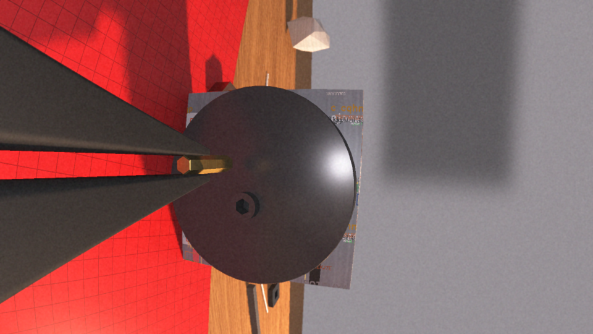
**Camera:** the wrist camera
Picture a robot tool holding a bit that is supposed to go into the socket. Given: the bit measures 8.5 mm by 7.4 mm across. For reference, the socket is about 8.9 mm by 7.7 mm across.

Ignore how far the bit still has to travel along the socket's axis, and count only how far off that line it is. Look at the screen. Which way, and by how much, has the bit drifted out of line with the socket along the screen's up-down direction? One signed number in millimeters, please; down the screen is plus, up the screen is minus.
-23.9 mm
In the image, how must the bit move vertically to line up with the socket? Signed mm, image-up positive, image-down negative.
-23.9 mm
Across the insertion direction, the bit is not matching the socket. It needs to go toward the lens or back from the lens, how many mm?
Toward the lens, 1.6 mm.
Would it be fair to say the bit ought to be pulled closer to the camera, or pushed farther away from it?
pulled
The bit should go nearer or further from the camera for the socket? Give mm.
Nearer, 1.6 mm.
